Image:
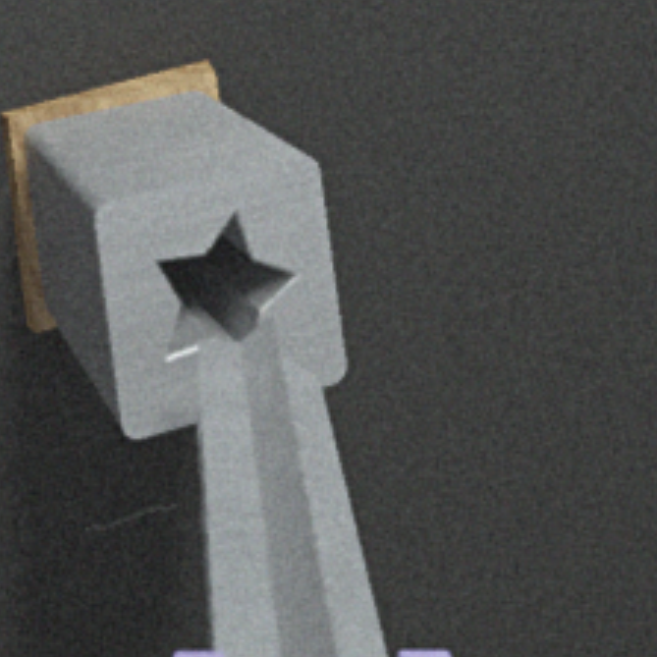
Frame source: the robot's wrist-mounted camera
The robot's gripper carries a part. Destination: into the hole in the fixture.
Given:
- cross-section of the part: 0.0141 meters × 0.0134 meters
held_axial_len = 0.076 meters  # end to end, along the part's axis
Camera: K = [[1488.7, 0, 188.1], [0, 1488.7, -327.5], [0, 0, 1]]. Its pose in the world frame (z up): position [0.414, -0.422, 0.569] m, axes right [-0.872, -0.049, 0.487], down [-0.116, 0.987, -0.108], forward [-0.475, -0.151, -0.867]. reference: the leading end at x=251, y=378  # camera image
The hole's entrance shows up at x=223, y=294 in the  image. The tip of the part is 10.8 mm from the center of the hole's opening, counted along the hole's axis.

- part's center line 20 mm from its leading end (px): x=264, y=467
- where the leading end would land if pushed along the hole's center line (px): x=220, y=344
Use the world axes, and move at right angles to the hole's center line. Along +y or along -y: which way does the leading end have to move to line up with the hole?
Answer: -y
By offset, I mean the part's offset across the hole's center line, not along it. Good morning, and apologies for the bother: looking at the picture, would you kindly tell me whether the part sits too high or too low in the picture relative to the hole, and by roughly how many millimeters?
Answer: Too low, by 5.6 mm
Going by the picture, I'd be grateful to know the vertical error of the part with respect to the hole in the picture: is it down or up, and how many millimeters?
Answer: Down, 5.6 mm
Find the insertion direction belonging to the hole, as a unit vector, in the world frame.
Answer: [-0.21, -0.04, -0.98]
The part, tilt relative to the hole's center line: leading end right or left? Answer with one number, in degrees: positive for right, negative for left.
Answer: 16
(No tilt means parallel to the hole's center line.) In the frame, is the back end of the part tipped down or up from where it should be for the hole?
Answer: down
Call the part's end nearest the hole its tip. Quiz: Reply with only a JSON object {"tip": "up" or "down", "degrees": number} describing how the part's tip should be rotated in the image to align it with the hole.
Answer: {"tip": "down", "degrees": 3}
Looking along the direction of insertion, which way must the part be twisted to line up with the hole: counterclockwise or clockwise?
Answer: counterclockwise
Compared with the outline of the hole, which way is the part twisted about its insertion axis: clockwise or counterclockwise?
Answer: It's twisted clockwise.
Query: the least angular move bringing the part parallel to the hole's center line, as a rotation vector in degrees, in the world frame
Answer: [4, -16, 0]
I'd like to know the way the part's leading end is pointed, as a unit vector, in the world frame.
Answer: [-0.46, -0.11, -0.88]
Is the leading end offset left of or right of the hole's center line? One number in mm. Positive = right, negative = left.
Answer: -0.4
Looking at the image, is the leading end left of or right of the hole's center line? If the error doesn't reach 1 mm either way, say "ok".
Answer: ok
